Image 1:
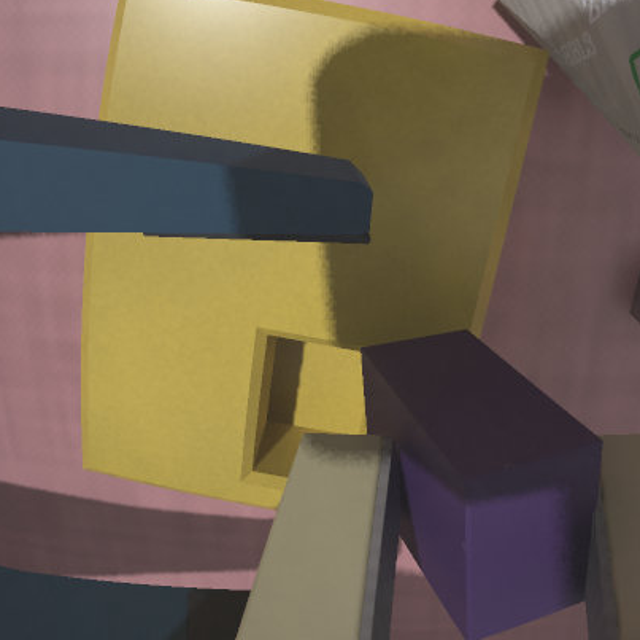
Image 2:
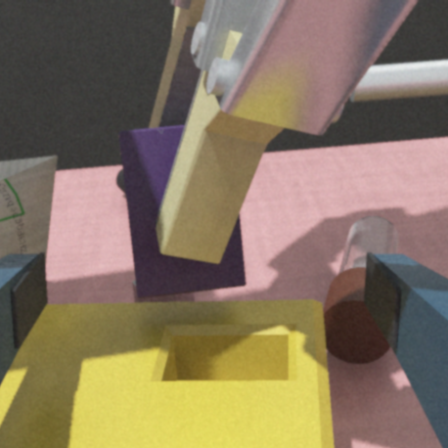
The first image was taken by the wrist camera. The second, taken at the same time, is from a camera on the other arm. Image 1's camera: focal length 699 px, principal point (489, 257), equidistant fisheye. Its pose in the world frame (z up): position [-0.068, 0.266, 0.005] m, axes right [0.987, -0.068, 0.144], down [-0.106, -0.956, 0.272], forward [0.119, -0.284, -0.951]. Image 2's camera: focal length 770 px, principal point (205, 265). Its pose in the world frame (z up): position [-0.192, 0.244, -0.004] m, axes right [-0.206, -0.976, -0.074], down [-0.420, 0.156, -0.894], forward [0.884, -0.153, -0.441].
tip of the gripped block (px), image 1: (416, 409)
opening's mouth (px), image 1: (312, 421)
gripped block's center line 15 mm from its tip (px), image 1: (469, 474)
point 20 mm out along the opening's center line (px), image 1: (297, 512)
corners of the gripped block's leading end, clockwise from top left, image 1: (359, 346), (465, 327), (466, 463), (371, 486)
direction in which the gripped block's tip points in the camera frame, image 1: [-0.44, -0.26, 0.86]
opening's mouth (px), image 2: (226, 351)
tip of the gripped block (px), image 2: (189, 286)
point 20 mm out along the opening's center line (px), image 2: (218, 244)
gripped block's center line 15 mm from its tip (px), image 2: (180, 204)
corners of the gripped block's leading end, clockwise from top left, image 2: (136, 287), (235, 275), (246, 286), (137, 299)
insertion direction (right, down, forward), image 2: [0.07, 0.89, 0.44]
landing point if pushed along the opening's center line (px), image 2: (191, 315)
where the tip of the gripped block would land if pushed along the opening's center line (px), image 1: (414, 387)
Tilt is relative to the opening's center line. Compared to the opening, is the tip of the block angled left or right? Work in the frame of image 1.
Left.
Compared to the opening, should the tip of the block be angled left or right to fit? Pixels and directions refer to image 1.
Right.
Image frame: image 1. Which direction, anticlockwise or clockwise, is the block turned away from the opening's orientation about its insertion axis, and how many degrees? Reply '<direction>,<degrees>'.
anticlockwise,13
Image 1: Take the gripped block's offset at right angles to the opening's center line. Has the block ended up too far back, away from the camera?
No
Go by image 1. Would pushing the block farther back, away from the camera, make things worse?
No
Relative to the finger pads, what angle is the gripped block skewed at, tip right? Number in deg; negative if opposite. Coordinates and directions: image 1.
-26
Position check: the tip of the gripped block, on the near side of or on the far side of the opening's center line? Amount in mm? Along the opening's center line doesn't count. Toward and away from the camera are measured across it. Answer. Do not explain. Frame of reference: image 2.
13 mm to the far side
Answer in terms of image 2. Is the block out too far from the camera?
Yes
